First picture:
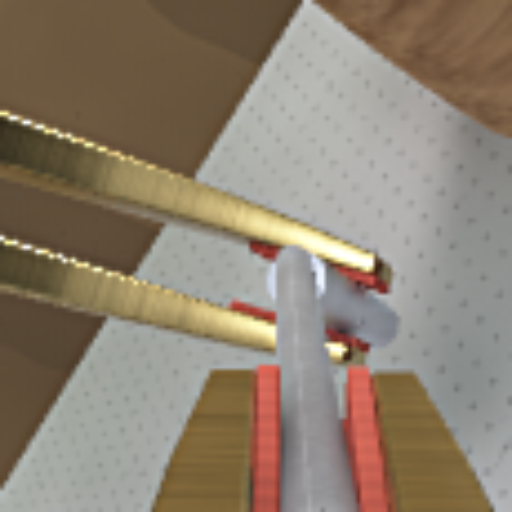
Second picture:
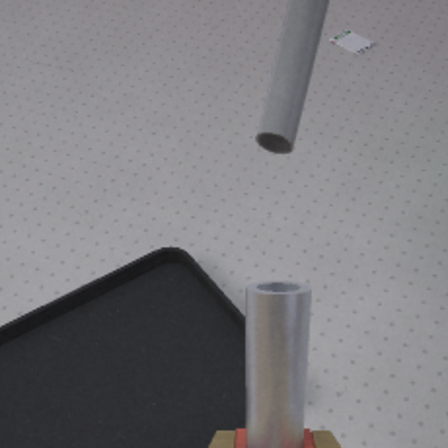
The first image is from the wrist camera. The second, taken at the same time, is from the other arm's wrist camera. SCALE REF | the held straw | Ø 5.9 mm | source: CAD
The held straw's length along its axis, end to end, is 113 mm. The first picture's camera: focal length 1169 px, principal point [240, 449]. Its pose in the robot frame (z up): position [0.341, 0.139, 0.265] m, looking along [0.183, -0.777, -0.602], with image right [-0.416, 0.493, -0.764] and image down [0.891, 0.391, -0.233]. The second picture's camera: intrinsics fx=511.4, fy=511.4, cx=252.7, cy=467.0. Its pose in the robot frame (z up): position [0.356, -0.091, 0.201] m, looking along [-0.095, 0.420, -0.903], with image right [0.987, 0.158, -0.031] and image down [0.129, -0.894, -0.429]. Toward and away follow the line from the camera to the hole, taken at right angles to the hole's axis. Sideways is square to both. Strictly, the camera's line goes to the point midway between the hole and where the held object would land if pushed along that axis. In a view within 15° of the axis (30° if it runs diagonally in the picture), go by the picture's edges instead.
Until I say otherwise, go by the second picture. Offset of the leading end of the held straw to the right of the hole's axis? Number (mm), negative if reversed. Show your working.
Tip at [274, 143], hole at [278, 287]
Gap along the axis ≈ 19.8 mm
Pushed straight in, it lands at [271, 280]
Its miss has a component of 7.0 px to the left
Scale that way ≈ 6.01 px/mm
Offset = 7.0 / 6.01 = 1.2 mm
Final answer: -1.2
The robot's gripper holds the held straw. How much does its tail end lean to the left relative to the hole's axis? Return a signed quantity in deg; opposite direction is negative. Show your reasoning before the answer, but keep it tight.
Tip at [274, 143]
10 mm back along its center line: [291, 74]
If it were straight, that would be at [276, 59]
The difference has a component of 15.6 px to the right
At about 6.89 px/mm, that's 15.6 / 6.89 = 2.3 mm
Its tail end leans asin(2.3 / 10) = 13° that way, so its tip points to the left
Final answer: -13
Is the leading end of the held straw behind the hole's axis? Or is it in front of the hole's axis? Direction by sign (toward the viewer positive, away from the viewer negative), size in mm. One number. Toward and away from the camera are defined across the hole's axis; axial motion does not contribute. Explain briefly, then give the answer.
The second picture: tip at [274, 143], hole at [278, 287]
The first picture: tip at [294, 263], hole at [296, 279]
Let g be the gap along the axis, d the offset away from the second picture's camera, and s the offset to the right in the second picture
s ≈ -1.2 mm
In the second picture it looks 20.5 mm out along the axis: 0.98 g + 0.19 d = 20.5
In the first picture it looks 1.7 mm out along the axis: 0.33 g - 0.93 d - 0.17 s = 1.7
Solving: g = 19.9 mm, d = 5.4 mm
Final answer: -5.4
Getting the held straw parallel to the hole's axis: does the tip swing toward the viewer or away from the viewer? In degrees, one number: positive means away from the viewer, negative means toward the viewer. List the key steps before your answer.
If it were straight, the held straw would be seen about 92° from end-on
It's seen about 115° from end-on
Its tail end leans 115 - 92 = 23° away from the viewer, so its tip points toward the viewer
Final answer: 23
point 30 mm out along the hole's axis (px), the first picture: [240, 247]
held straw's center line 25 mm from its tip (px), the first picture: [297, 294]
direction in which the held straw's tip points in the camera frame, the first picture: [0.03, -0.33, 0.94]
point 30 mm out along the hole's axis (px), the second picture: [285, 50]
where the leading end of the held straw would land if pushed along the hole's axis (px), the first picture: [326, 283]
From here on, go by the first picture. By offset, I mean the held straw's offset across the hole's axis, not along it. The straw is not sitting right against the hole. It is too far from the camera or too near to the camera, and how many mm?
Too near to the camera, by 5.2 mm.
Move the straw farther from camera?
Yes
